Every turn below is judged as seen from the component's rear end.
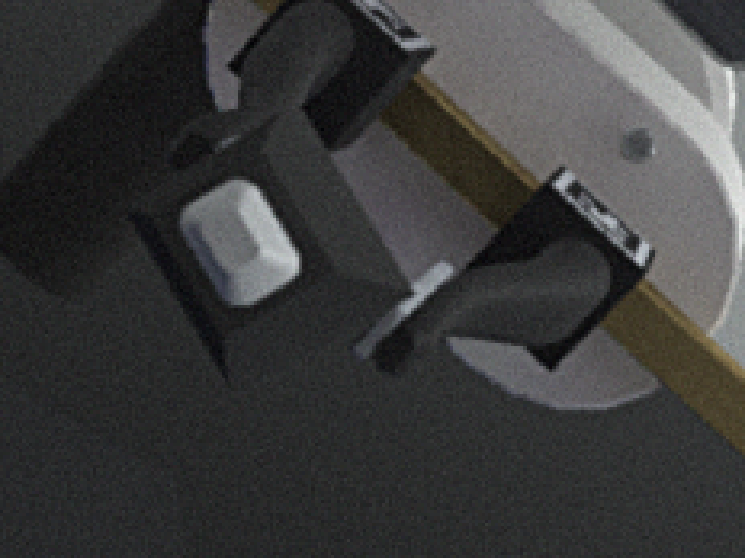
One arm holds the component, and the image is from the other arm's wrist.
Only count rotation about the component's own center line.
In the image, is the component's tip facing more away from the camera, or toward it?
Toward

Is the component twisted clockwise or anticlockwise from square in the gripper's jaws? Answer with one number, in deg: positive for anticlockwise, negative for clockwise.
14.7
